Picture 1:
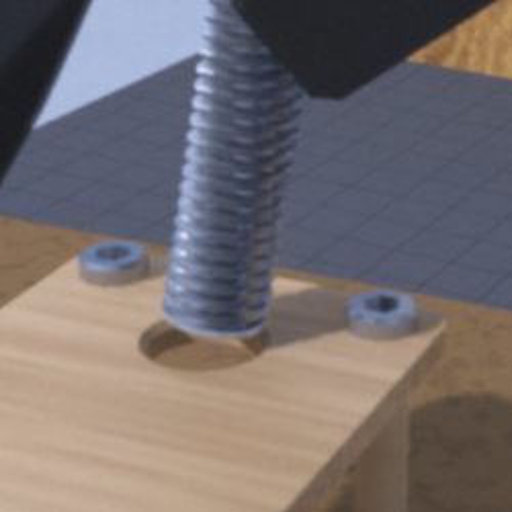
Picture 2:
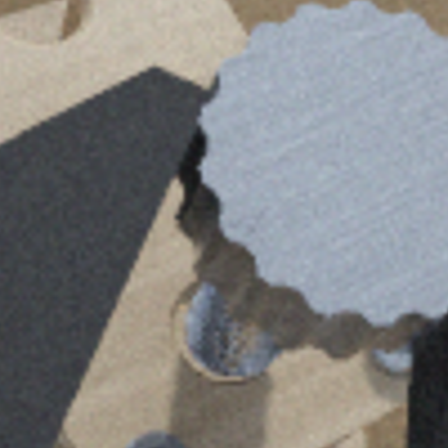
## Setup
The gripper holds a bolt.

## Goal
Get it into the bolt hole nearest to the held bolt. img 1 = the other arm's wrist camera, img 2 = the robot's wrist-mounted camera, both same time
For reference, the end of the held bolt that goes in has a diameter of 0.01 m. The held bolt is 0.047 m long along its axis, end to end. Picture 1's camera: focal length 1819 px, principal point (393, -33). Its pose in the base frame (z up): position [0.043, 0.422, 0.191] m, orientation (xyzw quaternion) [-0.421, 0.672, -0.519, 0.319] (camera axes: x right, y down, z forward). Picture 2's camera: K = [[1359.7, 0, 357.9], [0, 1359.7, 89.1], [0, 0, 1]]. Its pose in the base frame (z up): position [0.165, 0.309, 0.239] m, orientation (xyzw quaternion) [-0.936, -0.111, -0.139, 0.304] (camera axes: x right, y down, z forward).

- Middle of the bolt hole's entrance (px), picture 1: (204, 340)
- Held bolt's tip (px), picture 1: (214, 318)
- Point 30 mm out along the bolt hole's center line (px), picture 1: (197, 24)
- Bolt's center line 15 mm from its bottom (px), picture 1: (237, 163)
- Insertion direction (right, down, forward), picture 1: [-0.01, 0.97, 0.26]
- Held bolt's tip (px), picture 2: (232, 331)
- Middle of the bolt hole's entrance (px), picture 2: (227, 328)
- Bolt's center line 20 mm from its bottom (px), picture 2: (279, 271)
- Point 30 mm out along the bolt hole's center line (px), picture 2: (319, 184)
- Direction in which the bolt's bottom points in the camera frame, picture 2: [-0.28, 0.41, 0.87]
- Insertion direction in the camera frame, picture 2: [-0.33, 0.54, 0.78]
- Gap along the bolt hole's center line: 0.18 cm
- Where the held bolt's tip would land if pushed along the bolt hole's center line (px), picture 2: (227, 338)
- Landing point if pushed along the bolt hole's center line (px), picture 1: (214, 337)

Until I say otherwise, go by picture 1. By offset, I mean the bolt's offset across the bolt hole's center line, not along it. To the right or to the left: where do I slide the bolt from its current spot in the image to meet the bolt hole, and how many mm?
To the left, 0.9 mm

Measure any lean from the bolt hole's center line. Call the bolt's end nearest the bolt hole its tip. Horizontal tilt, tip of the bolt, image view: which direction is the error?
Left

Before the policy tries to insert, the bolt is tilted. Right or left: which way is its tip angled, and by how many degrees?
Left, 9 degrees

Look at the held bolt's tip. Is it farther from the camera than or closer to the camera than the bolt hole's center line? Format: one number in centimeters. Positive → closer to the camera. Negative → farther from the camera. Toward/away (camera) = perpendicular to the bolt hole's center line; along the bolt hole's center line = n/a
-0.05

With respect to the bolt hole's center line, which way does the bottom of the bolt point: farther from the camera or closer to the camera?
Closer

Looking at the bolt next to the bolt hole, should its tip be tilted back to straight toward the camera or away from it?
Its tip should be tilted back away from the camera.
